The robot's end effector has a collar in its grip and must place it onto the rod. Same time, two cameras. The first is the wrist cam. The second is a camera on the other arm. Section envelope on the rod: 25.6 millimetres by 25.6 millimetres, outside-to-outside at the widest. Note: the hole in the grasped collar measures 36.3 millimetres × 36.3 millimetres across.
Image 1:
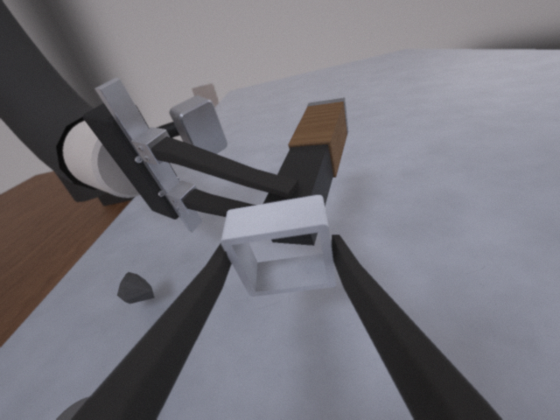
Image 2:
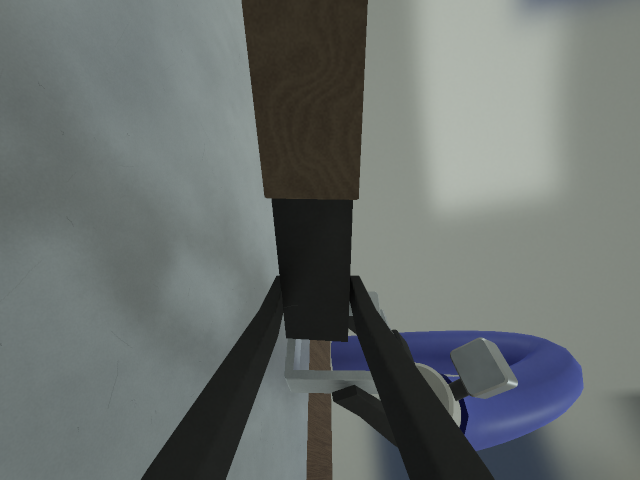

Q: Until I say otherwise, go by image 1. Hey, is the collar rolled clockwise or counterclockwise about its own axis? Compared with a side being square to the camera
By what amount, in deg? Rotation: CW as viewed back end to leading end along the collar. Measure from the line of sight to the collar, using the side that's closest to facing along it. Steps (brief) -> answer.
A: Across its leading end, its midline runs from (240, 241) to (327, 228)
Square to the camera, that would run from (238, 236) to (327, 234)
So it's rolled about 11° counterclockwise
Answer: Counterclockwise, 11 deg

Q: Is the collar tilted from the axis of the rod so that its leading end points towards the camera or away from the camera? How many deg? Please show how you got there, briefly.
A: Leading end at (282, 235)
10 mm back along its center line: (283, 250)
If it were straight, that would be at (276, 251)
The difference has a component of 1.8 px towards the camera
At about 1.14 px/mm, that's 1.8 / 1.14 = 1.6 mm
Its back end leans asin(1.6 / 10) = 9° that way, so its leading end points away from the camera
Answer: Away, 9 deg

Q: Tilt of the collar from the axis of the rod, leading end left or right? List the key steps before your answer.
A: Leading end at (282, 235)
10 mm back along its center line: (283, 250)
If it were straight, that would be at (276, 251)
The difference has a component of 5.7 px right
At about 2.11 px/mm, that's 5.7 / 2.11 = 2.7 mm
Its back end leans asin(2.7 / 10) = 16° that way, so its leading end points left
Answer: Left

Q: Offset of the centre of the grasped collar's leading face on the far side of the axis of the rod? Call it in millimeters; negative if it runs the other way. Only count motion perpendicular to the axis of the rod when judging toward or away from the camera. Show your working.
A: Image 1: leading end at (282, 235), rod at (287, 229)
Image 2: leading end at (334, 331), rod at (319, 318)
Let g be the gap along the axis, d the offset away from image 1's camera, and s the offset to the right in image 1
s ≈ -0.9 mm
In image 1 it looks 3.6 mm out along the axis: 0.8 g + 0.61 d = 3.6
In image 2 it looks 7.0 mm across the axis (right is positive): -0.93 d - 0.36 s = 7.0
Solving: g = 10.0 mm, d = -7.2 mm
Answer: -7.2

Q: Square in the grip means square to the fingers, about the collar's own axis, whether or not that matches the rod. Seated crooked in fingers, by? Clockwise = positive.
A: -12°

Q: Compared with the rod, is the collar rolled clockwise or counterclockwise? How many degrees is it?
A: Clockwise, 3 deg

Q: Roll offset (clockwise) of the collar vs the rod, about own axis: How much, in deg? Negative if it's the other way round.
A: 3
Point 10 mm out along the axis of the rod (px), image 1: (281, 243)
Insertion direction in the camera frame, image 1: [0.30, -0.71, 0.63]
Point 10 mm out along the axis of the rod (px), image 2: (320, 334)
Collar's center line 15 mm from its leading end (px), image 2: (335, 344)
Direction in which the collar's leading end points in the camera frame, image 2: [-0.07, -0.66, -0.75]
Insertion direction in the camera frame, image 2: [-0.02, -0.86, -0.50]
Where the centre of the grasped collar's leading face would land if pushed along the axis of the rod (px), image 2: (334, 315)
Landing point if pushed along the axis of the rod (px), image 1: (288, 220)

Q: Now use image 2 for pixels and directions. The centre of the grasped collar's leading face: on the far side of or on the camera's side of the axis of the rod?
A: Far side
